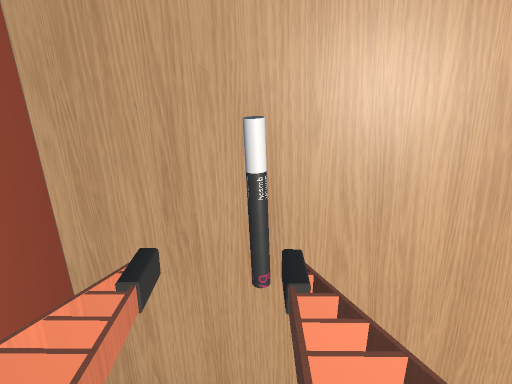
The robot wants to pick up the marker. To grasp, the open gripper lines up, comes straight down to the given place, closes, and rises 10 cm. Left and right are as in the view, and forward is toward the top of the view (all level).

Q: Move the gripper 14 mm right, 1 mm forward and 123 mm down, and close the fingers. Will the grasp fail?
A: Yes

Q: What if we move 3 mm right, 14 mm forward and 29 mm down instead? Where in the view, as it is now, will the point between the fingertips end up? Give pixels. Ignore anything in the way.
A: [231, 203]

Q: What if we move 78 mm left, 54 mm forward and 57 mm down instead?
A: [77, 113]

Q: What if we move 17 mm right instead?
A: [263, 262]

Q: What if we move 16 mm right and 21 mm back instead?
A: [259, 304]

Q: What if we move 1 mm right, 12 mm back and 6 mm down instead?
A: [226, 279]

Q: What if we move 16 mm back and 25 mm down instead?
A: [227, 263]

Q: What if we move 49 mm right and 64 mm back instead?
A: [329, 382]

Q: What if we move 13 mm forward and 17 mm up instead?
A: [214, 255]
